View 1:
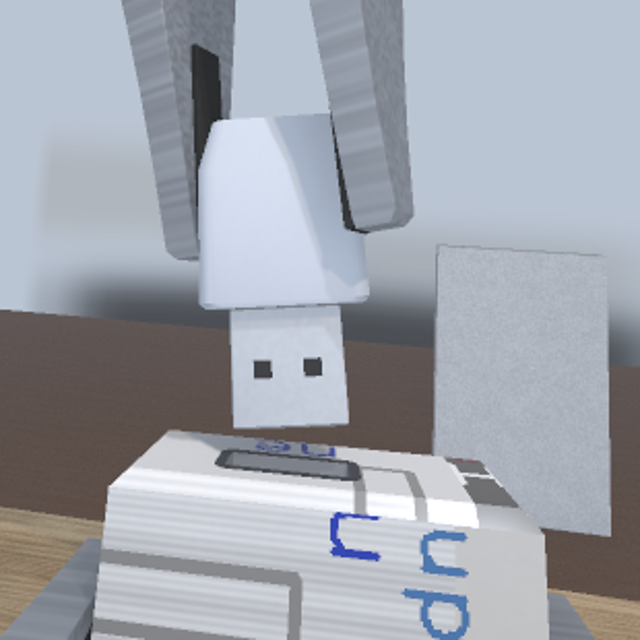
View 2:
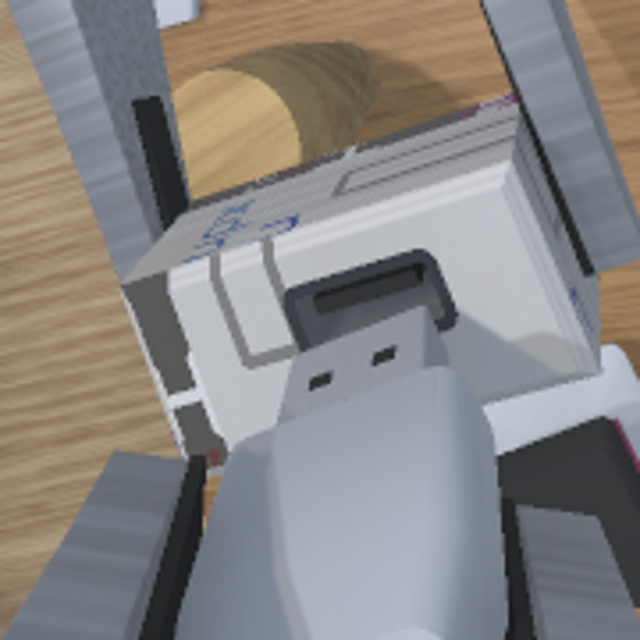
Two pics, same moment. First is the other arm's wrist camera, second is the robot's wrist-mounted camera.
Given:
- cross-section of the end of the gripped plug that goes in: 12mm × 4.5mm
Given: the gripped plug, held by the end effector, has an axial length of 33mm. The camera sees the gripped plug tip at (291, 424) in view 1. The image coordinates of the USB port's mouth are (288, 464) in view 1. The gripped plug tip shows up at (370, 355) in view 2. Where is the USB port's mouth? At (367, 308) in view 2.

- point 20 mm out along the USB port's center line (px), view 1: (298, 261)
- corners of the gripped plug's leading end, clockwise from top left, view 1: (237, 422), (346, 418), (349, 425), (232, 430)
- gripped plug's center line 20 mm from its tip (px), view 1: (280, 233)
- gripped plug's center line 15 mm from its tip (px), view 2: (354, 479)
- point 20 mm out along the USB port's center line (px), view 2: (309, 461)
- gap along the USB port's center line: 3.3 mm
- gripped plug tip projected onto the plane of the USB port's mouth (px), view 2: (377, 334)
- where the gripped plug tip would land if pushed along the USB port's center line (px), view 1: (289, 458)

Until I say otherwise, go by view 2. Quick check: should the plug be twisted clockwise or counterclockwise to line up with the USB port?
clockwise

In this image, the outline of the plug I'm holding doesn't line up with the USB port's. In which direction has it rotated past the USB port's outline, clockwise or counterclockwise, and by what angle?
Counterclockwise, 2°.

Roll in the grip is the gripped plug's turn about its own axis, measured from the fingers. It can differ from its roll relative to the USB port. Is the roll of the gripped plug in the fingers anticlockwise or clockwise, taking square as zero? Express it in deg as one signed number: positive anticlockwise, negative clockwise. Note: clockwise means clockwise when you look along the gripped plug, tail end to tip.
+29

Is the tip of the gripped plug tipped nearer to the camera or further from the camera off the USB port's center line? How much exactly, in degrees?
3° further

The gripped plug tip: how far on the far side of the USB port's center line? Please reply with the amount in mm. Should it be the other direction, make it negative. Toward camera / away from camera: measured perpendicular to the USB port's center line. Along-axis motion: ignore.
+1.6

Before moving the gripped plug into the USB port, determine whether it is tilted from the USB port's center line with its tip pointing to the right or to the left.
left

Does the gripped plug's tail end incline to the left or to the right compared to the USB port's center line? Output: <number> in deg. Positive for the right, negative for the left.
+6

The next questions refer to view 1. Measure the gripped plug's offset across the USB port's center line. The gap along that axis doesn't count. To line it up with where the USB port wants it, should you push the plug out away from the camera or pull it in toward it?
Pull in
